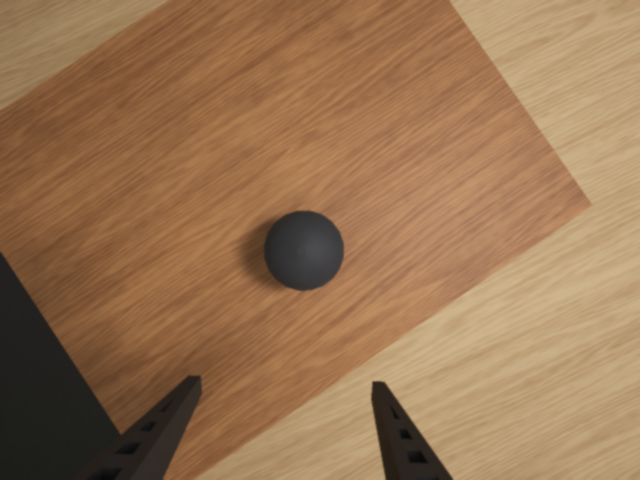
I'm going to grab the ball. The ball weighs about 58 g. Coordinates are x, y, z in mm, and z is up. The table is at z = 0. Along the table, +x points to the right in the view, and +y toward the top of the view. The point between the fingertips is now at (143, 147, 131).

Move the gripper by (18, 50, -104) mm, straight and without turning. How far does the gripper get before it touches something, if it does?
About 93 mm
